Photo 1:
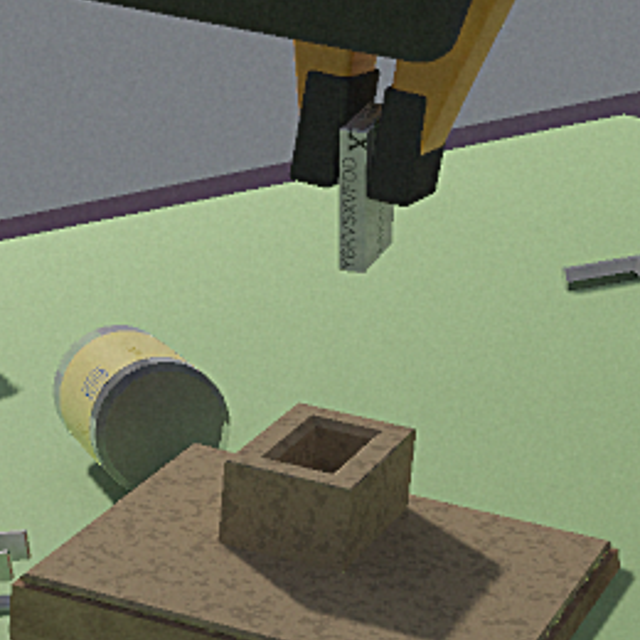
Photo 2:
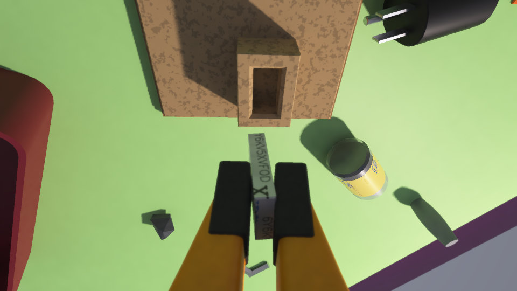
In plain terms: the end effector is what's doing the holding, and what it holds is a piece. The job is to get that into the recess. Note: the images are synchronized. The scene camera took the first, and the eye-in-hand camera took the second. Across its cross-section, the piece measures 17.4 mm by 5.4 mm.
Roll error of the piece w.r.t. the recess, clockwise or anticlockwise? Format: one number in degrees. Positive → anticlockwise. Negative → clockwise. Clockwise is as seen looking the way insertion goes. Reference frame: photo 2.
2
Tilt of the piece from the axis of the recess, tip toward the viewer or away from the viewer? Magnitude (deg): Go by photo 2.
Away, 5°
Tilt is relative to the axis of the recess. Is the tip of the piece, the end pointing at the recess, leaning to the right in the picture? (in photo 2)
No
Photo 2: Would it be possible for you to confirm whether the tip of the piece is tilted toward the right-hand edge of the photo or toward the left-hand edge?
It is tilted toward the left-hand edge.
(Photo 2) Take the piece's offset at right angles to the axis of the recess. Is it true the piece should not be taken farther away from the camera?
No
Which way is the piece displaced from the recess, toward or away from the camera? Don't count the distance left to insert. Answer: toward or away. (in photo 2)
toward
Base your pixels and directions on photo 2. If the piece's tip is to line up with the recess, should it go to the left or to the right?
Right
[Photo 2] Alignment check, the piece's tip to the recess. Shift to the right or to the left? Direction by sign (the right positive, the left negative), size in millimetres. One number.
5
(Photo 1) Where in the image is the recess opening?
(323, 443)
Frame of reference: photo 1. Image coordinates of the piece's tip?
(366, 257)
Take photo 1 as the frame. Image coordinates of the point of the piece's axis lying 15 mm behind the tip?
(366, 184)
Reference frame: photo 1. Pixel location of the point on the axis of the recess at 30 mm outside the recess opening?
(336, 305)
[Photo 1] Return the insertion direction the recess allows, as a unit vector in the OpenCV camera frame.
[-0.09, 0.92, 0.39]
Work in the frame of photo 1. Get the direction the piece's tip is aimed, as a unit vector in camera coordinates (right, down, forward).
[0.00, 0.89, 0.46]
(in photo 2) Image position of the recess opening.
(266, 94)
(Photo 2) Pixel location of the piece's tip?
(256, 153)
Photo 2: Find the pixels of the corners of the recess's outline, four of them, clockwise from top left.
(253, 69), (282, 70), (277, 116), (252, 115)
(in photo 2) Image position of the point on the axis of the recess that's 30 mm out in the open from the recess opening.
(270, 135)
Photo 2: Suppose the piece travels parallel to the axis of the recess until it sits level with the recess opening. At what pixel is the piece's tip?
(254, 91)
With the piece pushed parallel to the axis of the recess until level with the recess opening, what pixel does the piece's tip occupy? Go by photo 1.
(346, 451)
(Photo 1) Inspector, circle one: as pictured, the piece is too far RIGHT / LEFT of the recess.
Right
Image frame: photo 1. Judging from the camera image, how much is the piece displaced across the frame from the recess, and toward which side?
5 mm toward the right
